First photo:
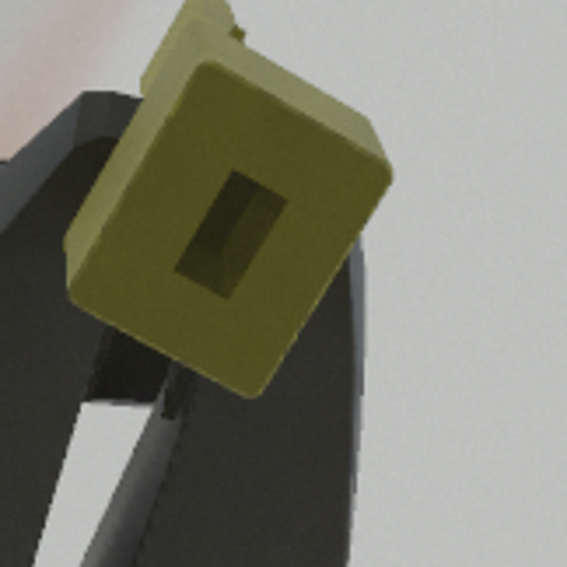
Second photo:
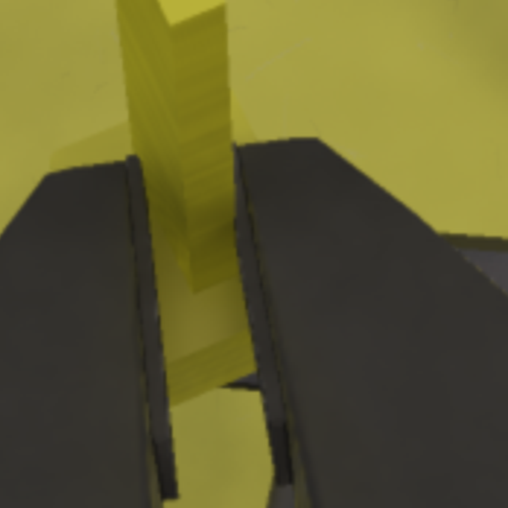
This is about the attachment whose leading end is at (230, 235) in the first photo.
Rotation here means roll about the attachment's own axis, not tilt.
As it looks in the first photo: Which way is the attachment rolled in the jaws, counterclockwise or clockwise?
Clockwise
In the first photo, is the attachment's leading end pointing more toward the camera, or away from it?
Toward
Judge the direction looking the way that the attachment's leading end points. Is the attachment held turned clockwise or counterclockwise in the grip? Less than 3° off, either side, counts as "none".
Counterclockwise
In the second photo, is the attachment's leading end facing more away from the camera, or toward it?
Away
